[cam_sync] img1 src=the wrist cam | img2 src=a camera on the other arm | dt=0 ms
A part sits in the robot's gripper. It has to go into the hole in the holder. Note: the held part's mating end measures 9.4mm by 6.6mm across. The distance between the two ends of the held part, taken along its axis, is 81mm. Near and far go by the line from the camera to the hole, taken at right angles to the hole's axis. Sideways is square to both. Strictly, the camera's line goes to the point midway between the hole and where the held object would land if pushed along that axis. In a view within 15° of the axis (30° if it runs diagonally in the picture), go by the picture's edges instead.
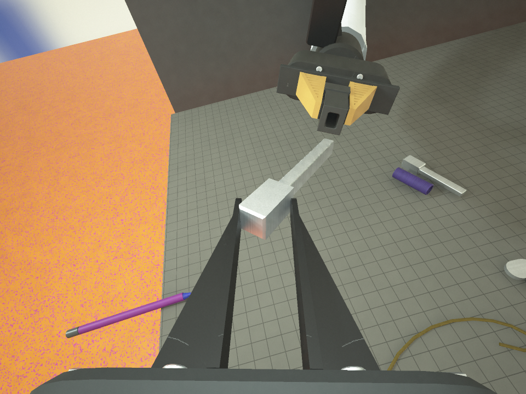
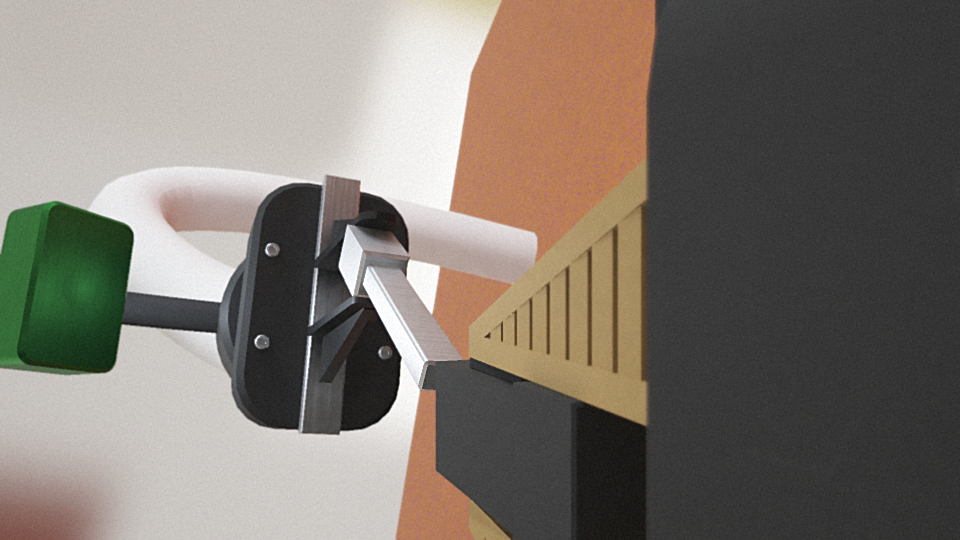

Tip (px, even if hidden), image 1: (328, 146)
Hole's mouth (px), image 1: (332, 120)
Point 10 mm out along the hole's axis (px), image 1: (331, 127)
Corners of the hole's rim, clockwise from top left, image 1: (328, 112), (340, 114), (335, 129), (324, 126)
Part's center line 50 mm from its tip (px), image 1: (287, 186)
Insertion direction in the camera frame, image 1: [0.23, -0.63, 0.75]
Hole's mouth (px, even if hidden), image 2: (492, 410)
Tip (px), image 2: (443, 378)
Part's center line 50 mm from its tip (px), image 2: (387, 285)
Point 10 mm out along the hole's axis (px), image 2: (469, 399)
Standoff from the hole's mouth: 31.0 mm
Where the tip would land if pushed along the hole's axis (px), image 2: (509, 406)
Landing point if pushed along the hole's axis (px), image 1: (330, 124)
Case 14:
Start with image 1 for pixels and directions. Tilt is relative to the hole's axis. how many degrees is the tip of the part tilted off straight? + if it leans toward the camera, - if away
-3.1°
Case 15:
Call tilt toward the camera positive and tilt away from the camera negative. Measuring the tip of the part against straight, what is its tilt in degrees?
-3.1°
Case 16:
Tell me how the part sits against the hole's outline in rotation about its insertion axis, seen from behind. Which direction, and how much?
Counterclockwise, 7.3 degrees
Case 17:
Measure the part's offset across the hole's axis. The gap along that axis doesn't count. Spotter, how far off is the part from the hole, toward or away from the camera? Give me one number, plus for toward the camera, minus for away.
-2.7 mm
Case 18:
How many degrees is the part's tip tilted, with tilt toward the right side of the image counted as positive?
20.1°
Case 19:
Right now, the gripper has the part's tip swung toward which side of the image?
Right
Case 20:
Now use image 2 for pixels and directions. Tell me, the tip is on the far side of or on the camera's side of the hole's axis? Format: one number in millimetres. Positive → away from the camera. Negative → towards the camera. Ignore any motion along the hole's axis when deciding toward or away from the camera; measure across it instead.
2.3
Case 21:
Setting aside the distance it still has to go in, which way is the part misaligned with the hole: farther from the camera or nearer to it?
Farther
